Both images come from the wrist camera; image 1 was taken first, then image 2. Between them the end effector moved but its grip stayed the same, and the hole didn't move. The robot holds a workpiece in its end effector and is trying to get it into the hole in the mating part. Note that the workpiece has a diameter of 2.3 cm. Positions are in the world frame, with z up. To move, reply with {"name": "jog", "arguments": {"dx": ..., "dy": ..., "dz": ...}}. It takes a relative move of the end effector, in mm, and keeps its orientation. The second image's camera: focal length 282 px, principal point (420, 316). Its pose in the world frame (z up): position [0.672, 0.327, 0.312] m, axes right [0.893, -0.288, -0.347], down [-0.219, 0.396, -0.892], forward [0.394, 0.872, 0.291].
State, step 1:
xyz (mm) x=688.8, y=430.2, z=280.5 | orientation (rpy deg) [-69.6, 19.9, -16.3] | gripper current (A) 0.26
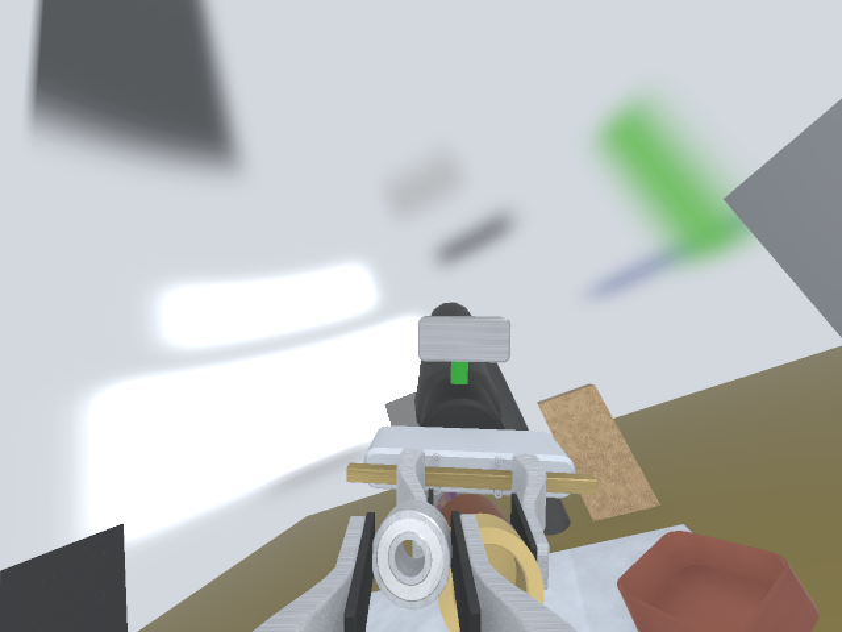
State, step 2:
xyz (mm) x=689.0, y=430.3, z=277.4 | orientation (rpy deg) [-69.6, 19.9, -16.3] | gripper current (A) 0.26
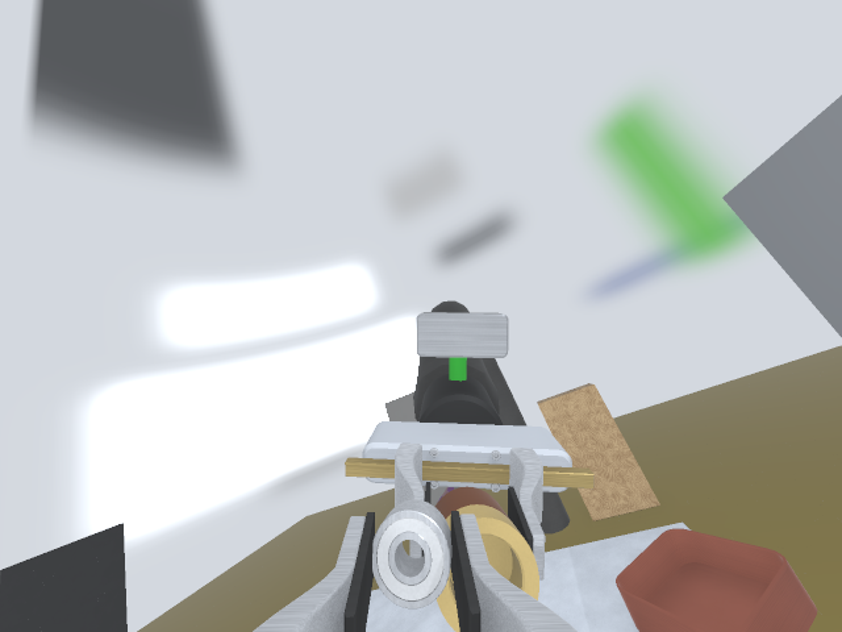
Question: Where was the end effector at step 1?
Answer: x=688.8, y=430.2, z=280.5
